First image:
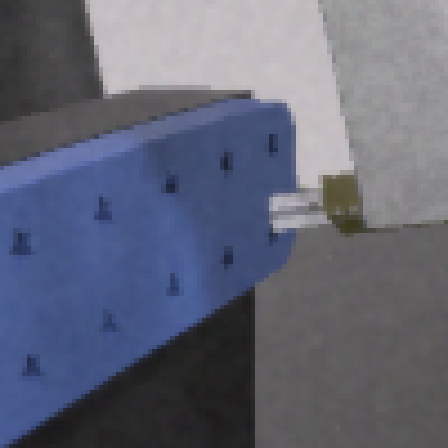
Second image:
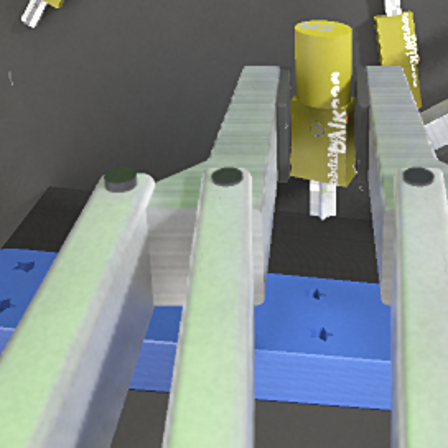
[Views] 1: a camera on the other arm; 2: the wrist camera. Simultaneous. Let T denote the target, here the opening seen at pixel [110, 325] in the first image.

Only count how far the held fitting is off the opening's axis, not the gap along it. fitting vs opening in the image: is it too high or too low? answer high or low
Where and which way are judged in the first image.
high

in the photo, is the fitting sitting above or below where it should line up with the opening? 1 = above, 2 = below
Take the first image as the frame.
1

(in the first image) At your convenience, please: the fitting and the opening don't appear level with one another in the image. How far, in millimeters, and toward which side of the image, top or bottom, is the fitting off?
Toward the top, 20.2 mm

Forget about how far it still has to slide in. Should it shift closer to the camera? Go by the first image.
No

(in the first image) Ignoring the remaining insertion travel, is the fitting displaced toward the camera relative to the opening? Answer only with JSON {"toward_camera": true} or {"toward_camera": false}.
{"toward_camera": true}

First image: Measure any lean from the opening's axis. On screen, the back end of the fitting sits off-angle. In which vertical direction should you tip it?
Down

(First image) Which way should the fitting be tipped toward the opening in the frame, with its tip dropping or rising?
rising

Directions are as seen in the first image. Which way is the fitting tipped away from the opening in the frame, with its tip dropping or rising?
dropping

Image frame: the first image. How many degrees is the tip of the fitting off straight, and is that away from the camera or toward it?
5°, toward the camera

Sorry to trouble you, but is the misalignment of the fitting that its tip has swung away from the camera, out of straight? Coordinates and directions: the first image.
No

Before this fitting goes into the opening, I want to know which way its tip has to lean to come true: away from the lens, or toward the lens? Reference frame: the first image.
Away from the lens
